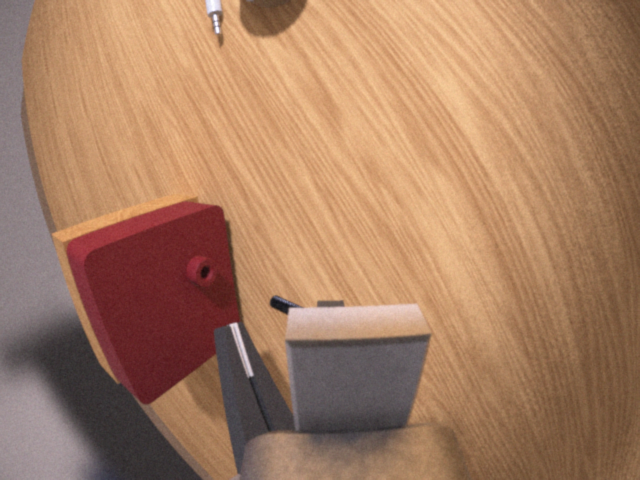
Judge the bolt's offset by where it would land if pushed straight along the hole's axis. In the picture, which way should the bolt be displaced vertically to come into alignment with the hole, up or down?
Up
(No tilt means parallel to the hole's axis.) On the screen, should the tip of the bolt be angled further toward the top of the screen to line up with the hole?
No
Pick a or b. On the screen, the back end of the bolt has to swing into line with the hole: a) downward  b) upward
b
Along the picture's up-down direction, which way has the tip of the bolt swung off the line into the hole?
Upward
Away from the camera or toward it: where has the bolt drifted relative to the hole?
Away from it
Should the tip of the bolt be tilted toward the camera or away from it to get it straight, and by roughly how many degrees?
Toward the camera, 9.0°
